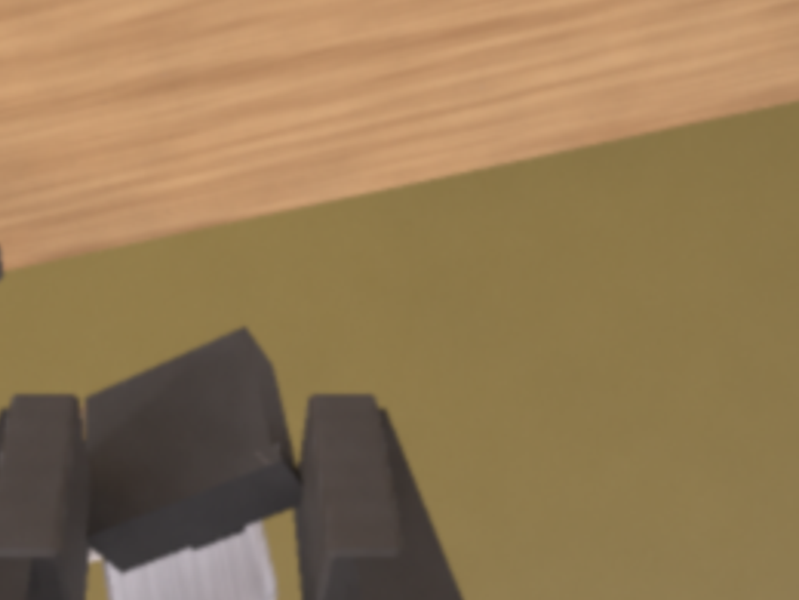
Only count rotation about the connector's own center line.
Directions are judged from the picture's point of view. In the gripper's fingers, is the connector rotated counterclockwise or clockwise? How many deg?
counterclockwise, 28°
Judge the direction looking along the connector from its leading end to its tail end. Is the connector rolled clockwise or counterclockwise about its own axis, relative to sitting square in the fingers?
clockwise
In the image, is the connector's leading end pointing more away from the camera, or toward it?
away
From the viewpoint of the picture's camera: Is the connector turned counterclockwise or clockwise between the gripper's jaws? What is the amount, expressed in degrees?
counterclockwise, 28°
